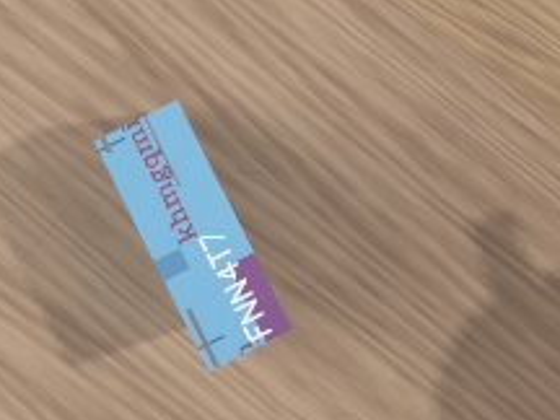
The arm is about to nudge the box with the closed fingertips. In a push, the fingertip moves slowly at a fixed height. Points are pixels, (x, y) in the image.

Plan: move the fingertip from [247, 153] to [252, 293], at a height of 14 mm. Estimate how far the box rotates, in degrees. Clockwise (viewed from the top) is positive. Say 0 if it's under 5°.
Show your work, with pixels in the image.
In the image, it goes mostly down.
The center of mass is at [188, 224]. Projected to the push's height, it's at [185, 218].
The push's line passes right of the center of mass.
Pushing down, right of the center of mass, turns it clockwise.
Answer: 10
